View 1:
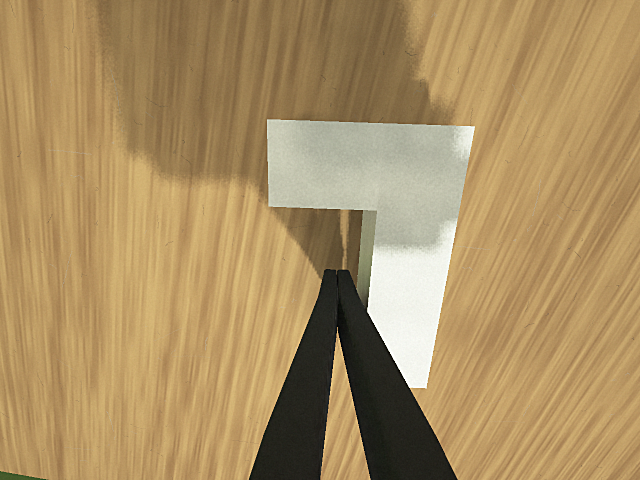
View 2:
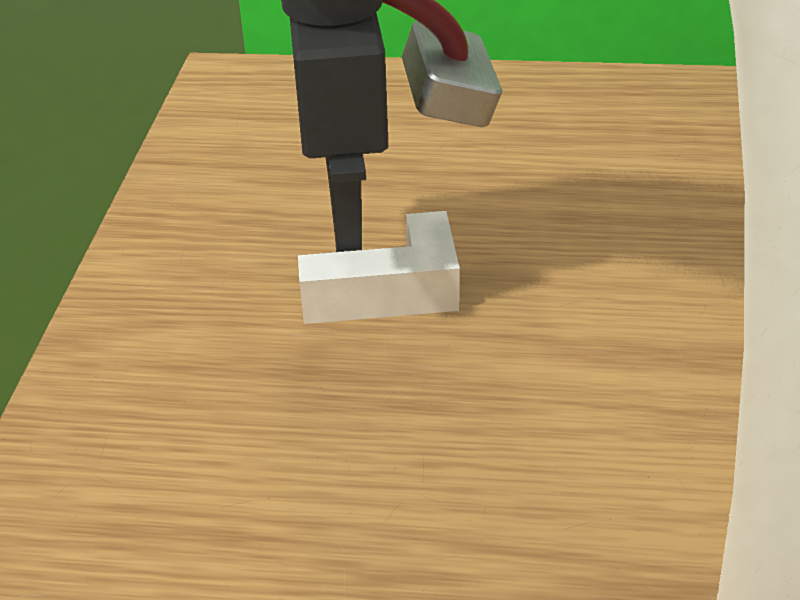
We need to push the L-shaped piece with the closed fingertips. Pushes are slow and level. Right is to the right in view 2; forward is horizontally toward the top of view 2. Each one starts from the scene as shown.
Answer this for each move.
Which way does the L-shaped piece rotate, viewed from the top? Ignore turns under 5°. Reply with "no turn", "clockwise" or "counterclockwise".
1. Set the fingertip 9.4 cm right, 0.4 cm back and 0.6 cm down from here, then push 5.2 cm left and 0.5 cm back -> no turn
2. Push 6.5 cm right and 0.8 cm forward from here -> clockwise
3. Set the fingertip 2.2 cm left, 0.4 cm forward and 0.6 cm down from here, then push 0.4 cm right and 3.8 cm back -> counterclockwise
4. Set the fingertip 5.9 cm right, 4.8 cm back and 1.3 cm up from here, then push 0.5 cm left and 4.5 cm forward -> counterclockwise
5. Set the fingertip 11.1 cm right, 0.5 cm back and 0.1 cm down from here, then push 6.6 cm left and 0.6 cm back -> no turn
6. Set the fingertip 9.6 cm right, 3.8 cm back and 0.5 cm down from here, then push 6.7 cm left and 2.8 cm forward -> no turn
